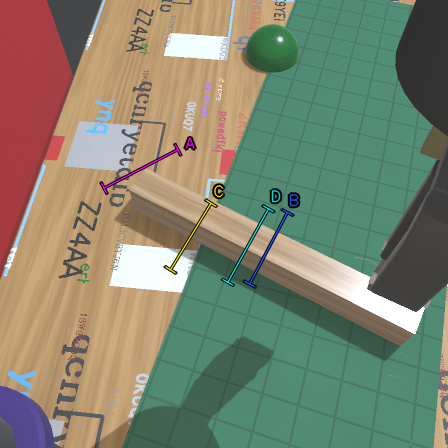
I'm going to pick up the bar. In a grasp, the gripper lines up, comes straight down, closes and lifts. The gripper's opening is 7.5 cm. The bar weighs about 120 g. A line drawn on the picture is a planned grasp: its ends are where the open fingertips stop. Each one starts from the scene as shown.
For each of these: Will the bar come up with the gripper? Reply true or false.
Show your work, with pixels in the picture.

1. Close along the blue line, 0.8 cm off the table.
Open fingertips: (249, 283) and (287, 212)
Way in: clear.
The fingers overlap it by 2.3 cm from their tips.
Width at the pads: 2.5 cm
Once gripped, the pads press on it head-on.
Weight: about 120 g
Center of mass: (266, 252), 0.1 cm horizontally from the middle of where it's gripped
The pads can hold that.
Answer: true

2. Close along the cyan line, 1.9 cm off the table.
Open fingertips: (227, 282) and (268, 208)
Way in: clear.
The fingers overlap it by 1.2 cm from their tips.
Width at the pads: 2.5 cm
Once gripped, the pads press on it head-on.
Weight: about 120 g
Center of mass: (266, 252), 1.5 cm horizontally from the middle of where it's gripped
The pads can hold that.
Answer: true
